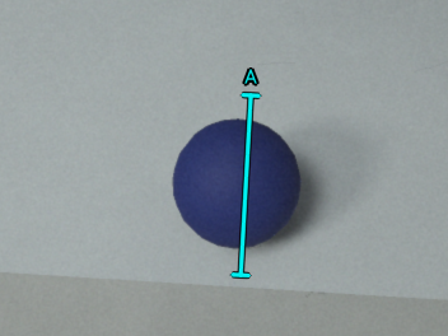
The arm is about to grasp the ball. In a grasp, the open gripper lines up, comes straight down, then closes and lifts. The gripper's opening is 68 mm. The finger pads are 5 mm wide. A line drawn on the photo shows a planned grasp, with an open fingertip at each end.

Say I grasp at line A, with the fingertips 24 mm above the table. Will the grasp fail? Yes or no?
No
